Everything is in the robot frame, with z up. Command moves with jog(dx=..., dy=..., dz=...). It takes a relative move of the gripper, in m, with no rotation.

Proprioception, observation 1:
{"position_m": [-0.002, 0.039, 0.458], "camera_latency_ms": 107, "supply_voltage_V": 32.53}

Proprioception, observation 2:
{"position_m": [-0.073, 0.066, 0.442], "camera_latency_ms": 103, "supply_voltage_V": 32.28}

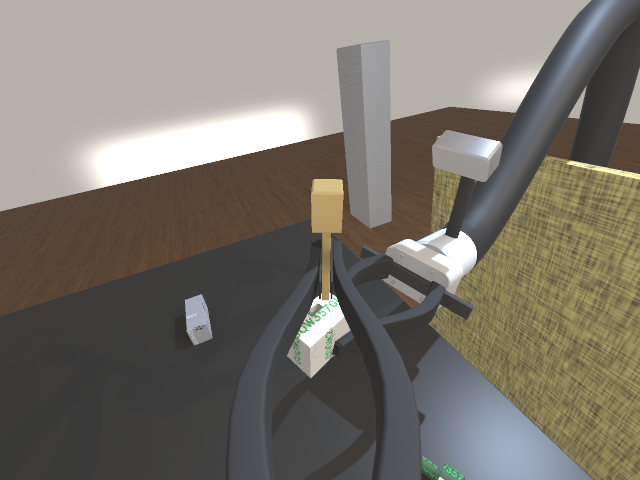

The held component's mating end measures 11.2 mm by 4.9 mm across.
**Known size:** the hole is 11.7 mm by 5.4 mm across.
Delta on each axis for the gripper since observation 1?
[-0.071, 0.027, -0.016]

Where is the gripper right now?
[-0.073, 0.066, 0.442]
